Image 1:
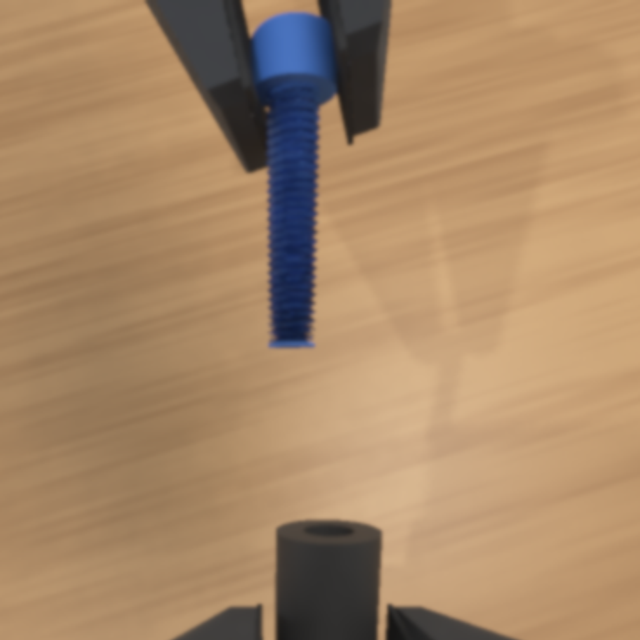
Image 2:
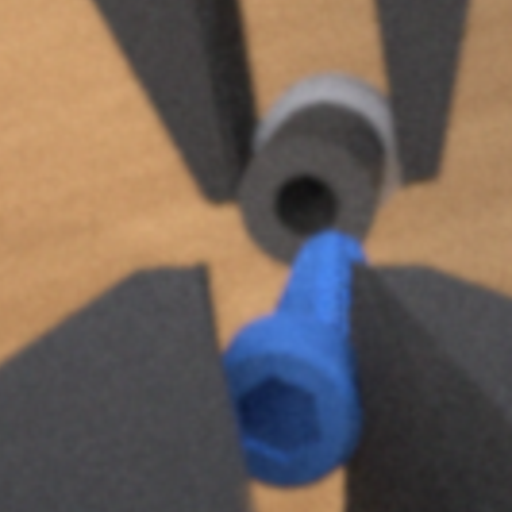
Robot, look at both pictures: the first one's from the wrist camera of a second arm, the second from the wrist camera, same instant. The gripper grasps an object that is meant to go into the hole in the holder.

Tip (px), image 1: (291,347)
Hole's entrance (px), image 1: (328,530)
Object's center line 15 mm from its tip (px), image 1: (292,181)
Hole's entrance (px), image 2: (306,205)
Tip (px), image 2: (333,266)
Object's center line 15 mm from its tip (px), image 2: (307,338)
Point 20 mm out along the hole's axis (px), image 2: (271,283)
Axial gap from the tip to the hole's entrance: 19.0 mm
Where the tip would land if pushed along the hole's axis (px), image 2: (356,195)
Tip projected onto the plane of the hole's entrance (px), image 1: (289,531)
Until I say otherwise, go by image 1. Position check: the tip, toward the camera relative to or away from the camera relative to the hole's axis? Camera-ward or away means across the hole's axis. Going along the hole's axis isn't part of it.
Toward
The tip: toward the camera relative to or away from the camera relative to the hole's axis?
Toward
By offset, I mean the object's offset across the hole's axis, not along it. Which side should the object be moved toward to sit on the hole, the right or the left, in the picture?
right
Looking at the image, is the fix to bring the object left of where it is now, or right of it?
The fix is to bring it right.
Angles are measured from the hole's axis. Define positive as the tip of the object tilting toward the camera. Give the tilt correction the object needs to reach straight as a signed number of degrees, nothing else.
2
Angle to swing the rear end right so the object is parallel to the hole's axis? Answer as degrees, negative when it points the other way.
0
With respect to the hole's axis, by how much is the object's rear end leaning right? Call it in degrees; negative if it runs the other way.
0
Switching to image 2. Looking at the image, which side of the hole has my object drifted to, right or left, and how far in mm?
Right, 3.6 mm
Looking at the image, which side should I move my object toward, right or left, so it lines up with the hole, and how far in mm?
Left, 3.6 mm
